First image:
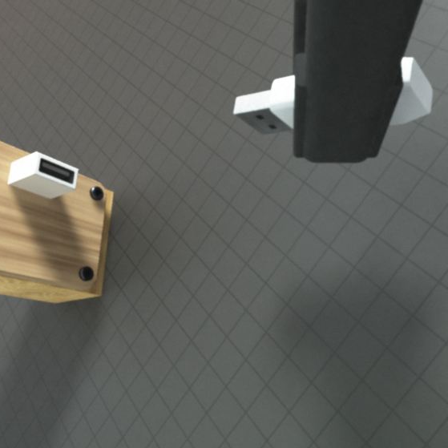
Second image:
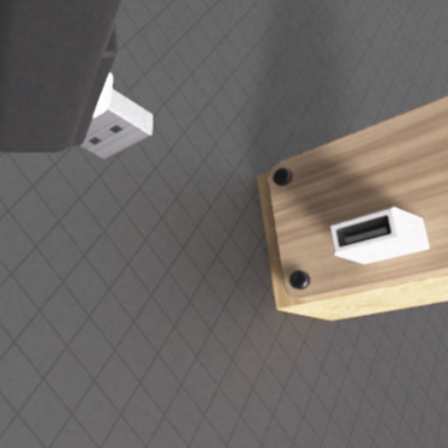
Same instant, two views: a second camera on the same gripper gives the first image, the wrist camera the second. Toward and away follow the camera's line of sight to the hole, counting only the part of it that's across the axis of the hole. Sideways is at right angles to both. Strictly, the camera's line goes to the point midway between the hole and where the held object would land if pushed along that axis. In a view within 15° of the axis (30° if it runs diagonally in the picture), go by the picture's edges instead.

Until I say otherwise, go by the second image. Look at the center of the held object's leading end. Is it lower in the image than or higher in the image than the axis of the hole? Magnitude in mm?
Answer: Higher, 2 mm
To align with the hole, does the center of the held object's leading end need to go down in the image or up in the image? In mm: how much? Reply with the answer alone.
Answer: Down, 2 mm
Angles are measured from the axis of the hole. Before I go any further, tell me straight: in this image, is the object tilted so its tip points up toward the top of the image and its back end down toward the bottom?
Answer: No
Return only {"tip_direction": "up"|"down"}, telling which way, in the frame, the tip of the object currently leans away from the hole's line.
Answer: {"tip_direction": "down"}
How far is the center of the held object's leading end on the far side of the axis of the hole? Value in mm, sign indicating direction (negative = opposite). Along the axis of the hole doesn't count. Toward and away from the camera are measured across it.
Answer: 4
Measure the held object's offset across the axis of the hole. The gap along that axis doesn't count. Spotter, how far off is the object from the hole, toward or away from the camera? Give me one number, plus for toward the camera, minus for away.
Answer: -4 mm
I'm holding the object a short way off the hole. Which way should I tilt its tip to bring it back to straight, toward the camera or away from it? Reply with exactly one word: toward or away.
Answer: away
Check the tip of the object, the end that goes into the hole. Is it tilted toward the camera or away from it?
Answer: Toward the camera
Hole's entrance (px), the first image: (57, 171)
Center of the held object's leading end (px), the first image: (249, 116)
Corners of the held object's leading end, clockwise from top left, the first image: (235, 96), (265, 119), (262, 135), (232, 113)
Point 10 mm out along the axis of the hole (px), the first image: (75, 164)
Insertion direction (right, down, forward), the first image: [-0.84, 0.16, 0.51]
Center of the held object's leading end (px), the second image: (128, 138)
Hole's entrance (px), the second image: (362, 231)
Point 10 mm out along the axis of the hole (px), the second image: (340, 223)
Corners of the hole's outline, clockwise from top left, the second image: (335, 229), (388, 214), (392, 234), (338, 248)
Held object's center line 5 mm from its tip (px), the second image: (108, 126)
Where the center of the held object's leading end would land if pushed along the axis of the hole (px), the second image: (349, 218)
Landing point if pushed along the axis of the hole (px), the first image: (61, 185)
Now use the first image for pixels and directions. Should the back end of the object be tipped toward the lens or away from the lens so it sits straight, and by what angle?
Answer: Away from the lens, 7°
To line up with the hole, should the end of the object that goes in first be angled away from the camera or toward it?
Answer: toward
